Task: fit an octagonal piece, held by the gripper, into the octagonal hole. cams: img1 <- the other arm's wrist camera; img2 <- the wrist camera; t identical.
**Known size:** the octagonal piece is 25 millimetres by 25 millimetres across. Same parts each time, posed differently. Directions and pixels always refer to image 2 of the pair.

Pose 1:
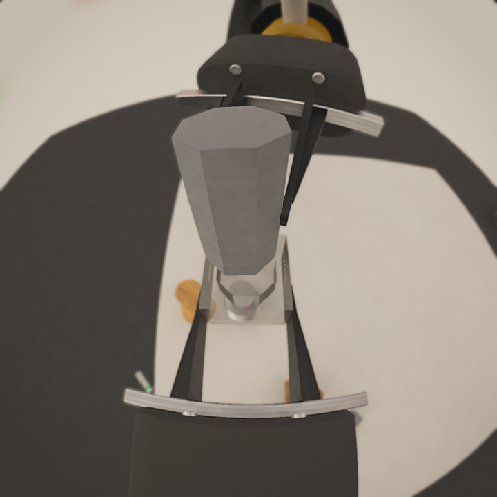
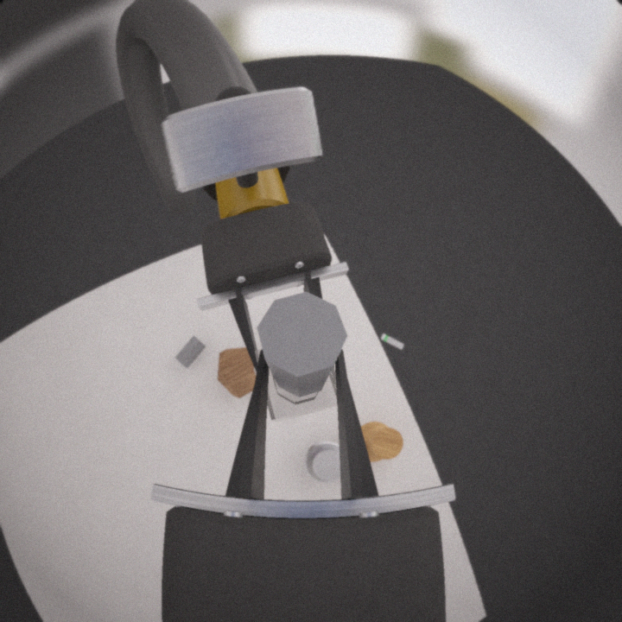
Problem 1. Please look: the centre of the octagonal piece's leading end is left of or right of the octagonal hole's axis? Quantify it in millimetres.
Right, 2 mm
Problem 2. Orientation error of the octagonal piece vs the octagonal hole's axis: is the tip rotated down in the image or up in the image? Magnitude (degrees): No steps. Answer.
Up, 1°
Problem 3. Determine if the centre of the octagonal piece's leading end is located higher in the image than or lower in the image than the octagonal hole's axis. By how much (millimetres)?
0 mm
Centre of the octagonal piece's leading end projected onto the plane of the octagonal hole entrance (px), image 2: [302, 375]
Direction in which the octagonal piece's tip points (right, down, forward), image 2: [-0.03, 0.41, 0.91]

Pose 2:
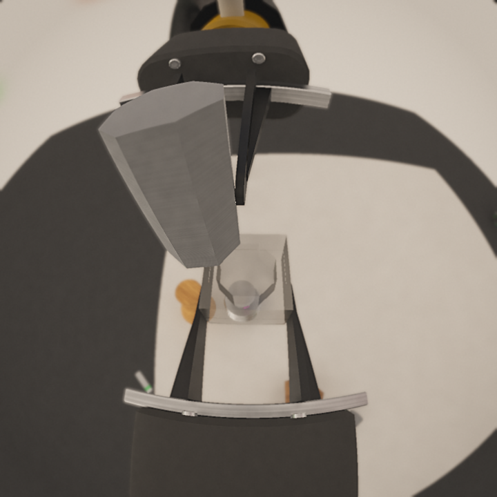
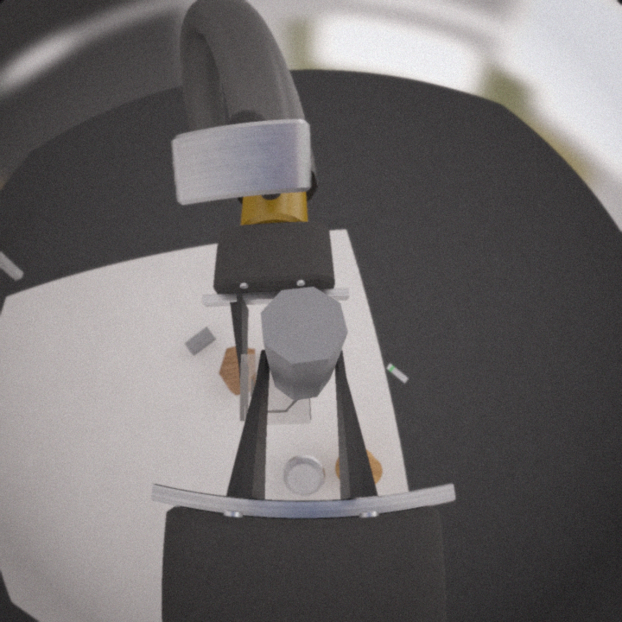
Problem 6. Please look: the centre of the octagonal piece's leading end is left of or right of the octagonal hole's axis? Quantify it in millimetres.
Right, 14 mm
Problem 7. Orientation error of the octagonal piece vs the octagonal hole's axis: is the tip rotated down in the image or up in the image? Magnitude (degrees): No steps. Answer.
Down, 3°
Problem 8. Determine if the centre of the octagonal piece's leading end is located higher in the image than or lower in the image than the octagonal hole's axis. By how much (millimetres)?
Higher, 1 mm
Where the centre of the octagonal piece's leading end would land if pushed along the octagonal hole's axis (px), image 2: [301, 384]
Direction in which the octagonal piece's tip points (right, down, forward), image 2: [-0.05, 0.50, 0.86]

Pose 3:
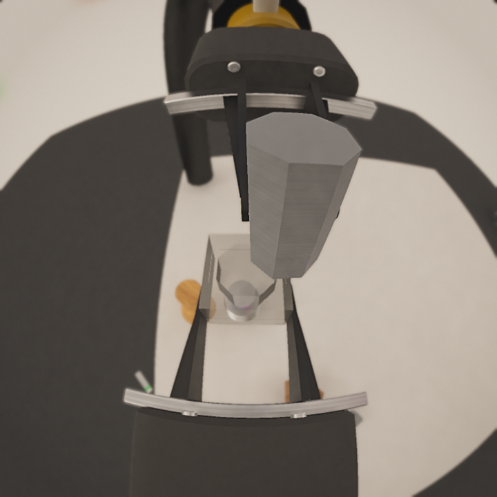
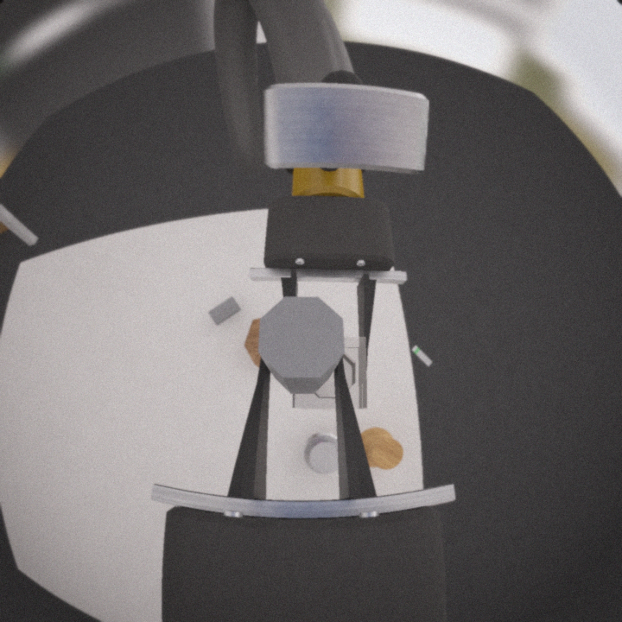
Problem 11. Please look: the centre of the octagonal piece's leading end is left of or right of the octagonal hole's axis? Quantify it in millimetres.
Left, 14 mm
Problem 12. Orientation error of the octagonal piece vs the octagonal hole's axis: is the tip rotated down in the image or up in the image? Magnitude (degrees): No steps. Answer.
Down, 1°
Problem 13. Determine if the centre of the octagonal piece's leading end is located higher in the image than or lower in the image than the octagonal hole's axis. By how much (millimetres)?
0 mm
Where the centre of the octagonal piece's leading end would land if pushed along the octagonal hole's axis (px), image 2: [302, 371]
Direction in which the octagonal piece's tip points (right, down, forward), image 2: [-0.02, 0.37, 0.93]
